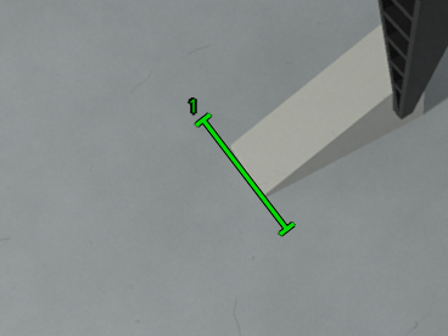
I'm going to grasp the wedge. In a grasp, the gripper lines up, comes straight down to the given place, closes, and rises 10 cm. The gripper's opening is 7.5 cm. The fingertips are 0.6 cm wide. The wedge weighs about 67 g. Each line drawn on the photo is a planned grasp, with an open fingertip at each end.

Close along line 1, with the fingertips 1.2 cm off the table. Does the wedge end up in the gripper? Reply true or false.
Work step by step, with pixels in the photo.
Open fingertips: (203, 119) and (286, 229)
Way in: clear.
Between the pads: nothing. They close 0.9 cm short of it.
Answer: false
